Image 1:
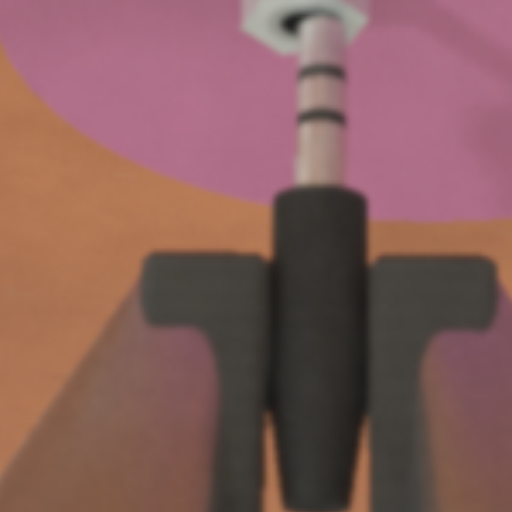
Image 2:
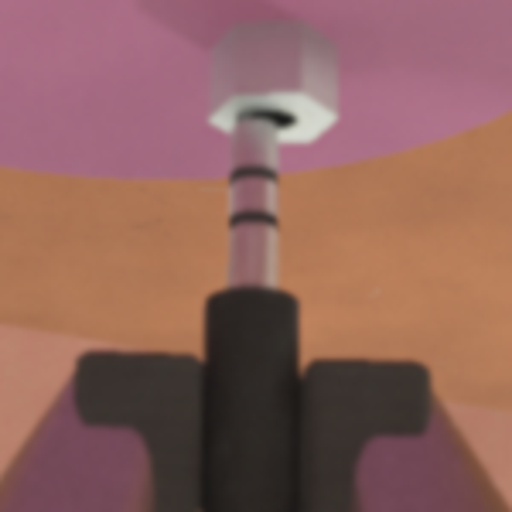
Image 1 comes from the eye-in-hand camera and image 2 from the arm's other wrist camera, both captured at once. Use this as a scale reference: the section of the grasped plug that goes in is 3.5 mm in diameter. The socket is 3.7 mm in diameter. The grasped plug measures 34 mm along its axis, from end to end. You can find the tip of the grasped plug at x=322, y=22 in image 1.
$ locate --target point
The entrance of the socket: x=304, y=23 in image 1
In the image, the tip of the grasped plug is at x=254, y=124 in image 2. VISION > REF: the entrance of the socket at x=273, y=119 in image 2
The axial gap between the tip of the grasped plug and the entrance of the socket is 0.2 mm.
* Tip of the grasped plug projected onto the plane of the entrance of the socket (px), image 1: x=322, y=20
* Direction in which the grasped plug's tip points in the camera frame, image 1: [0.01, -0.83, 0.56]
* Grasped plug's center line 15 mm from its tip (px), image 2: x=252, y=317
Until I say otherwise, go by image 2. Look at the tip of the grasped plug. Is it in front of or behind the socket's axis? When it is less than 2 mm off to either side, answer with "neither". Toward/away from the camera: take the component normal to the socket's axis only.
neither
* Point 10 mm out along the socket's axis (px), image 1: x=302, y=145
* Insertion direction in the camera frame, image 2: [0.02, -0.86, 0.51]
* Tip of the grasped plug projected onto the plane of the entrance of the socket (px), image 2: x=254, y=121
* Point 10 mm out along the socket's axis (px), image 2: x=271, y=248
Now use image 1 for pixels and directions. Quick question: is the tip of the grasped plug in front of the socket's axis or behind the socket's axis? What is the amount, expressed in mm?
In front, 1 mm
